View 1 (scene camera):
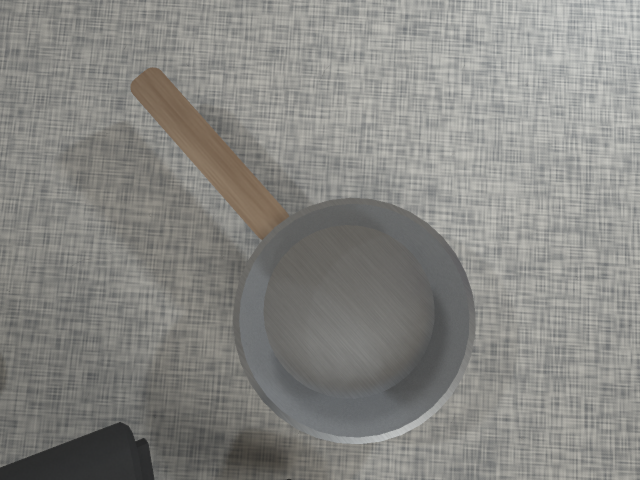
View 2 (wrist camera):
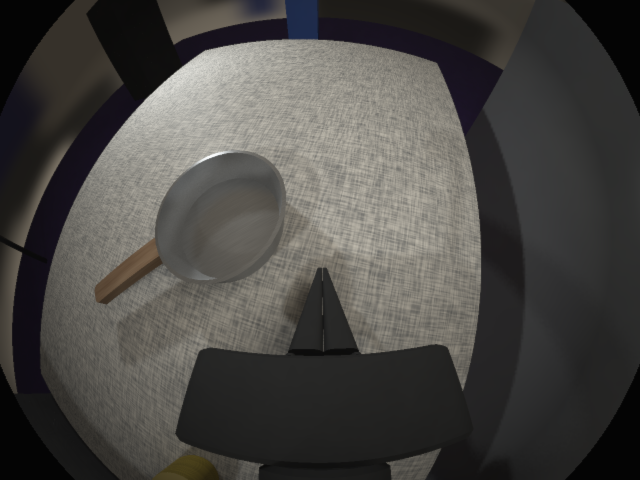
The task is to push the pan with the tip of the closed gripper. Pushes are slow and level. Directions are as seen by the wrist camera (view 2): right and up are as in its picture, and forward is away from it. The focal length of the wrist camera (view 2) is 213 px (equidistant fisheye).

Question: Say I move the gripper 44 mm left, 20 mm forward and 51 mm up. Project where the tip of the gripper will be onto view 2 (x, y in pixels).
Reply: (273, 214)

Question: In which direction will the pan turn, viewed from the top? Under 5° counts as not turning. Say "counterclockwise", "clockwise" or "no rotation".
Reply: counterclockwise

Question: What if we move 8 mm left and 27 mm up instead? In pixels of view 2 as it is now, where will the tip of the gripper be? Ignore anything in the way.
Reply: (311, 240)
